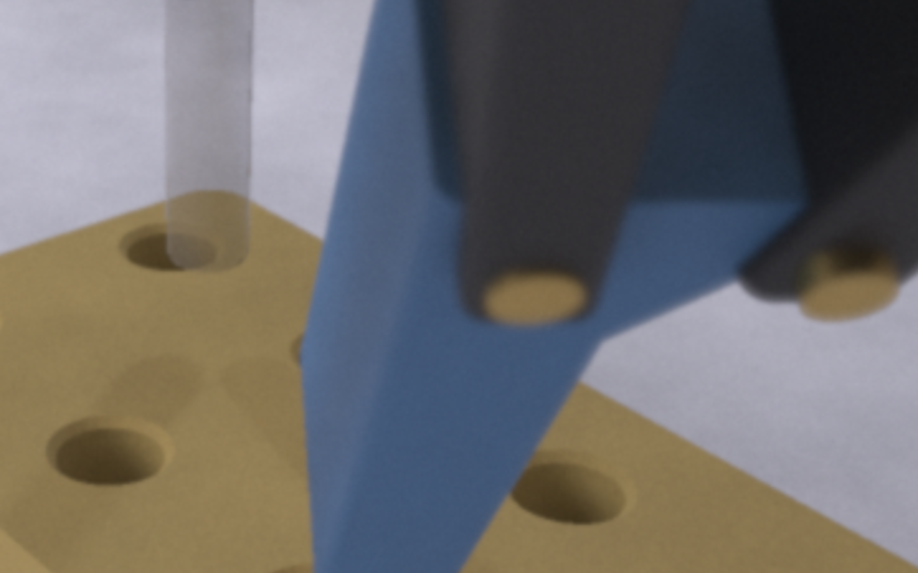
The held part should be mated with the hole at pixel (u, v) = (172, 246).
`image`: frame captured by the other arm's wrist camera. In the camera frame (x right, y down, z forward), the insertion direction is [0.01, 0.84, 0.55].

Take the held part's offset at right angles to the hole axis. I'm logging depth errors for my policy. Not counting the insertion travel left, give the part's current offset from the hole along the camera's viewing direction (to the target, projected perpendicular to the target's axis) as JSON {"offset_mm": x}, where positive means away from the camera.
{"offset_mm": -21.9}
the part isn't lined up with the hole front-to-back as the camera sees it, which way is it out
forward, toward the camera
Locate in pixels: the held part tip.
[208, 255]
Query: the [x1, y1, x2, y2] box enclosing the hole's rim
[126, 225, 217, 267]
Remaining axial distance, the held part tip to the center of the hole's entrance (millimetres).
9.7 mm
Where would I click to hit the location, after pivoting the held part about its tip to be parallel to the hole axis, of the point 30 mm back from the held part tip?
[211, 33]
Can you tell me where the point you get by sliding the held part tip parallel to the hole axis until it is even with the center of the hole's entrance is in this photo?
[206, 321]
